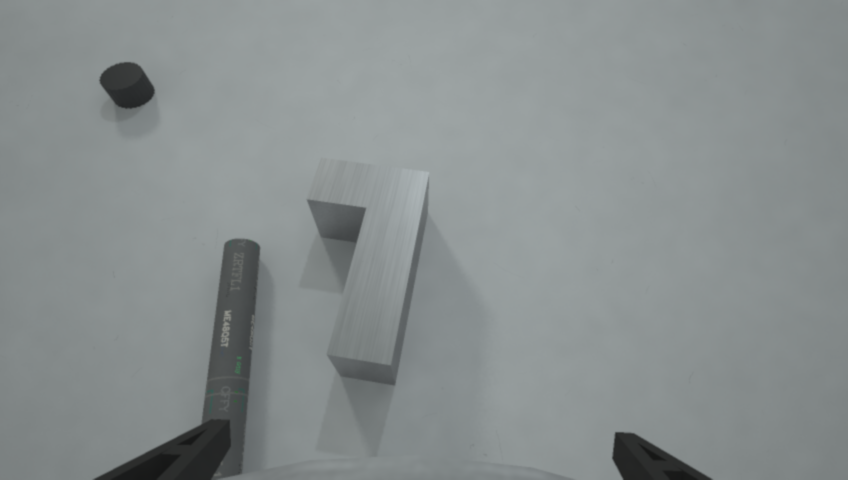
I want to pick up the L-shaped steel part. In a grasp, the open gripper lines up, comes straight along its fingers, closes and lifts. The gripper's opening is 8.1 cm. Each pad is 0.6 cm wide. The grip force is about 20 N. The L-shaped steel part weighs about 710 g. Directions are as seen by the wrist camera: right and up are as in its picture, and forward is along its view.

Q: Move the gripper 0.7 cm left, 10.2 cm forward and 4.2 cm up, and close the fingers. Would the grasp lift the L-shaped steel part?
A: Yes.
